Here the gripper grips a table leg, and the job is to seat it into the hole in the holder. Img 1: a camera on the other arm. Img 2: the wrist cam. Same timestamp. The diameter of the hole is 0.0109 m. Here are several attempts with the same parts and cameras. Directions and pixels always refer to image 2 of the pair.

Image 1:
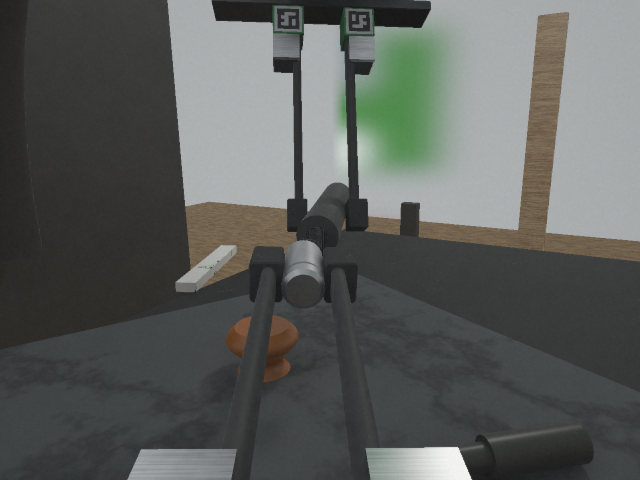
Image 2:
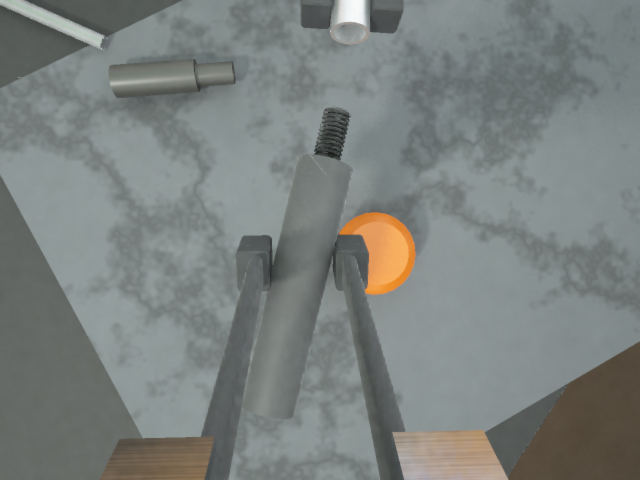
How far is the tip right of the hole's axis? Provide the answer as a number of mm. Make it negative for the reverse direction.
-3

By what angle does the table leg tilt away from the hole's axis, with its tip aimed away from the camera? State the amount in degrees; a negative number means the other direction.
0
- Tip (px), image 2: x=337, y=112
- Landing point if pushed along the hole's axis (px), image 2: x=340, y=43
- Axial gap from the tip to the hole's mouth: 26 mm

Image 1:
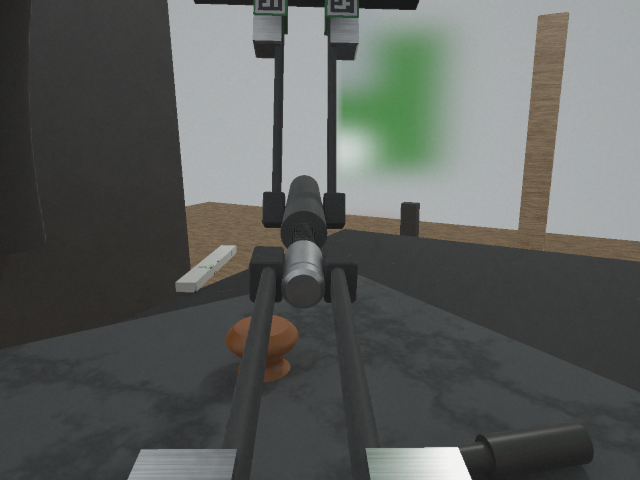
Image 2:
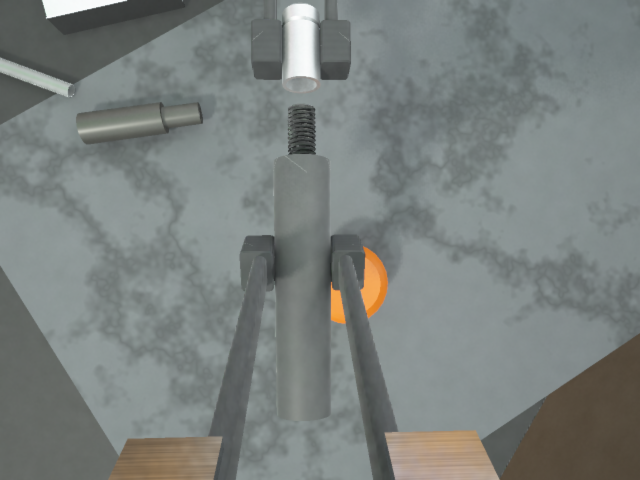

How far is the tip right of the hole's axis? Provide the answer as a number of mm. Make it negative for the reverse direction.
0

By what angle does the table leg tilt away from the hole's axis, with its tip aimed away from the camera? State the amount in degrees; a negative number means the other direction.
0
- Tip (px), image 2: x=301, y=108
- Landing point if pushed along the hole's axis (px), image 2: x=301, y=85
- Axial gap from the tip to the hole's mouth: 9 mm

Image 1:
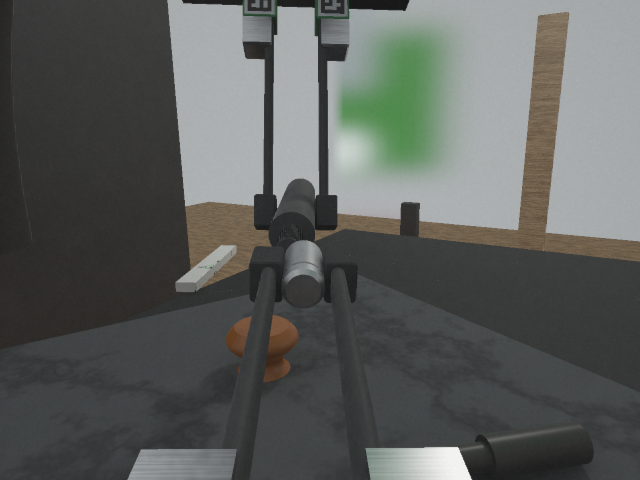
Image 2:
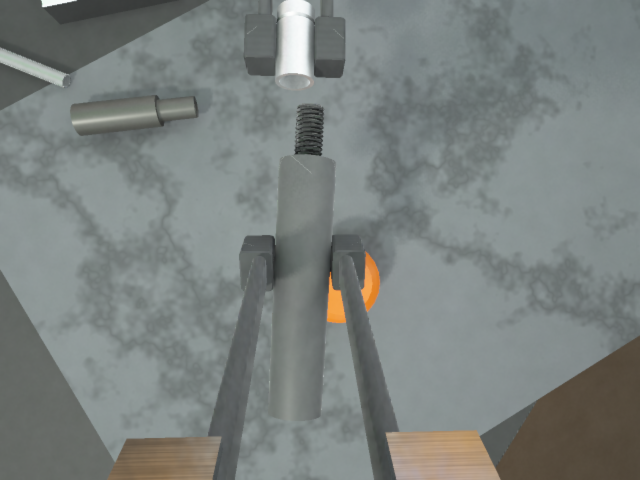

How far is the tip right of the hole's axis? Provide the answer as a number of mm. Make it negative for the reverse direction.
6

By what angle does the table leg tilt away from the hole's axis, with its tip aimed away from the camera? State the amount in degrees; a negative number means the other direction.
-1
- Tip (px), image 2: x=310, y=107
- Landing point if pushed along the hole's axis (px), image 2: x=311, y=83
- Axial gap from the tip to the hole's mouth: 9 mm

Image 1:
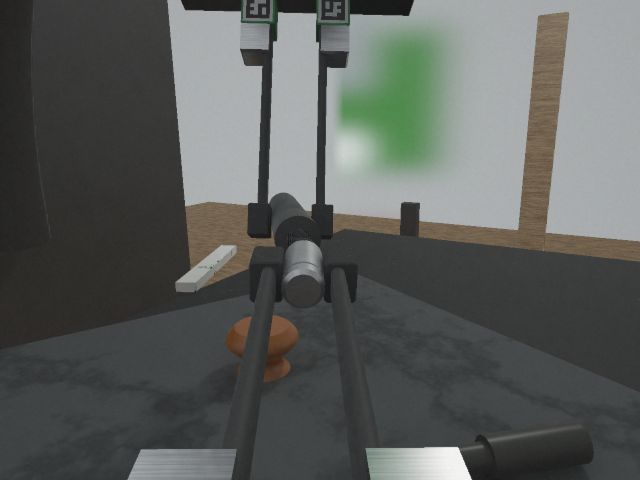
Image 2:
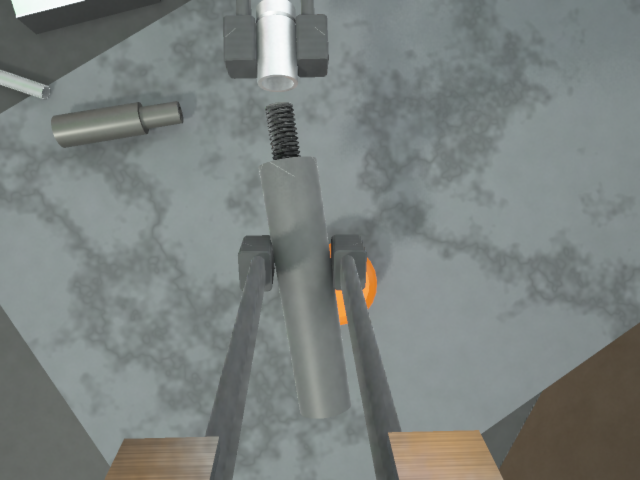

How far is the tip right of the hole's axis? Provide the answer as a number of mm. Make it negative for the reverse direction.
0

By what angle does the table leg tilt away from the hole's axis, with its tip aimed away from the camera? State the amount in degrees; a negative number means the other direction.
-5
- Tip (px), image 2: x=278, y=106
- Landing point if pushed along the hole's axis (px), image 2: x=278, y=83
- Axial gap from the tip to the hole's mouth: 8 mm
